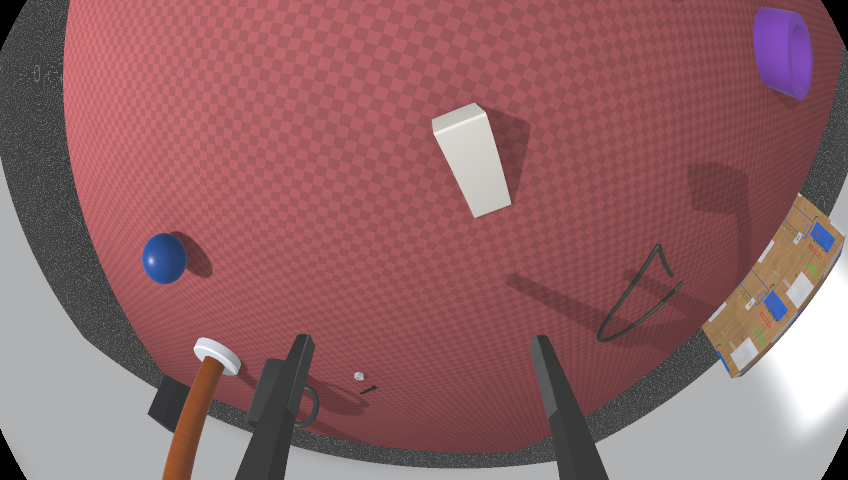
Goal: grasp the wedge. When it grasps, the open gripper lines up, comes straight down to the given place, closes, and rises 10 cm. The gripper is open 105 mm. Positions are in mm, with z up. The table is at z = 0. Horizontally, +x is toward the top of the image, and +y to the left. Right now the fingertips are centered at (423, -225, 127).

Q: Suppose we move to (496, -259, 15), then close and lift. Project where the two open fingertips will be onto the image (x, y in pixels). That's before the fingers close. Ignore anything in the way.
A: (392, 120) and (548, 128)

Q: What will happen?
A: It's held firmly, and lifts cleanly.
